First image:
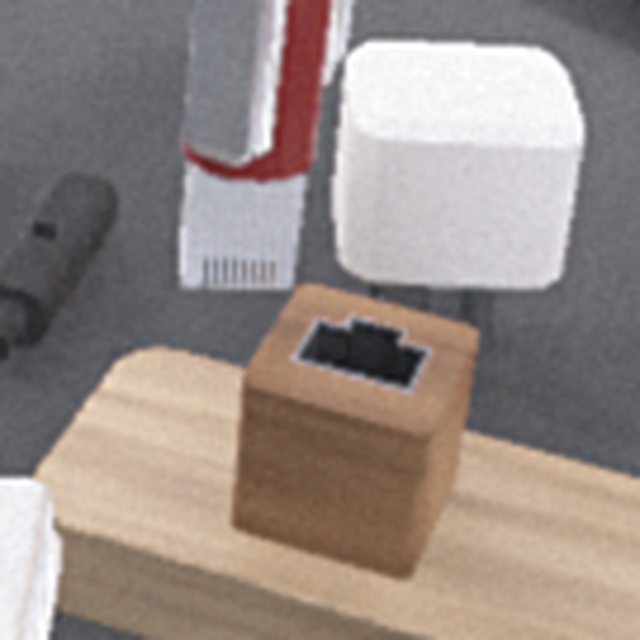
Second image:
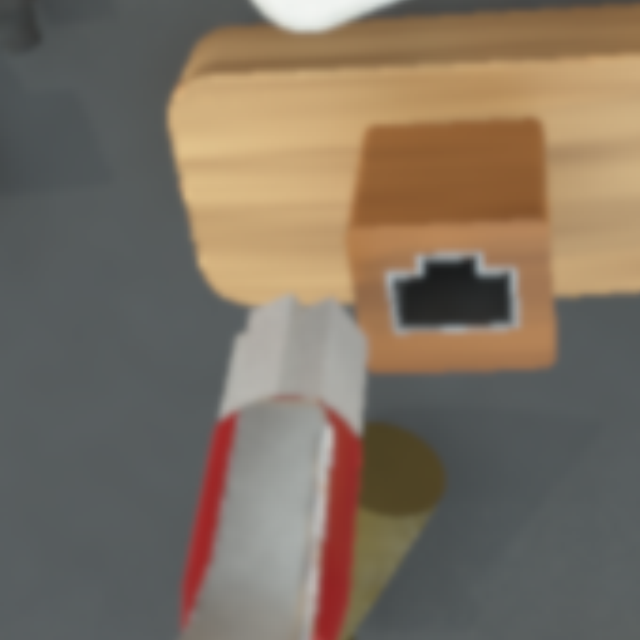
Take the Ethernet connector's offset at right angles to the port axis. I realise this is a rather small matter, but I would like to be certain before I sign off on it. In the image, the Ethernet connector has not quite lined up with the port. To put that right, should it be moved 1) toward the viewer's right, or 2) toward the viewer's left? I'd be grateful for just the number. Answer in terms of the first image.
1
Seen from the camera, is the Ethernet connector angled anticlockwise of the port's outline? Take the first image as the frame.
Yes
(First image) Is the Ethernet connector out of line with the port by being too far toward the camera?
No
